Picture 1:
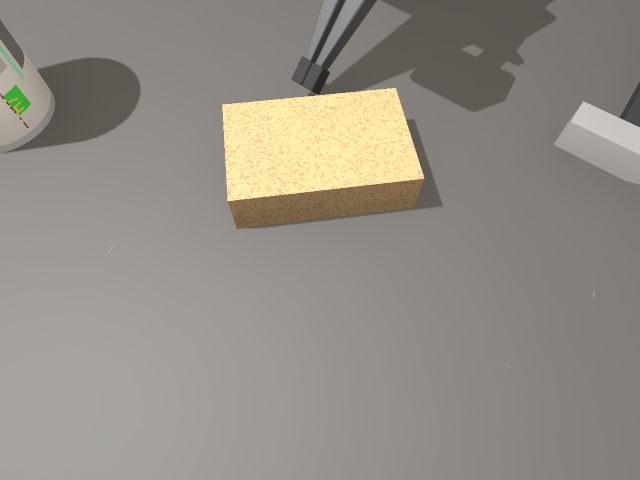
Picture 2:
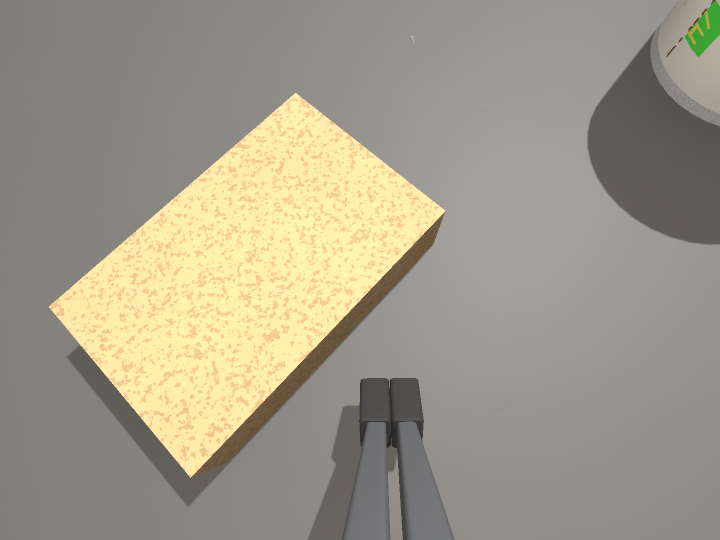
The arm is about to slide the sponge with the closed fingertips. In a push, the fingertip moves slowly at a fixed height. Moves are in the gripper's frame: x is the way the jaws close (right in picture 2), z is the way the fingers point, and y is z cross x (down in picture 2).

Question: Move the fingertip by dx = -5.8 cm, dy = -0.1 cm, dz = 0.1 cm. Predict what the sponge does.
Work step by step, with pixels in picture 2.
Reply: The push goes from [389, 391] to [193, 389].
In picture 2, it goes mostly left.
The center of mass is at [263, 272].
The push's line passes below the center of mass.
Pushing left, below the center of mass, turns it clockwise.
Answer: It slides, and turns clockwise by about 25° (seen from above).

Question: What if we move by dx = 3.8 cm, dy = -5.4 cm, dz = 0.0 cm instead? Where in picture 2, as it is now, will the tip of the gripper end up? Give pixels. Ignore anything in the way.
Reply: [559, 216]

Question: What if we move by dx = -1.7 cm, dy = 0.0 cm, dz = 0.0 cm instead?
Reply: [331, 392]
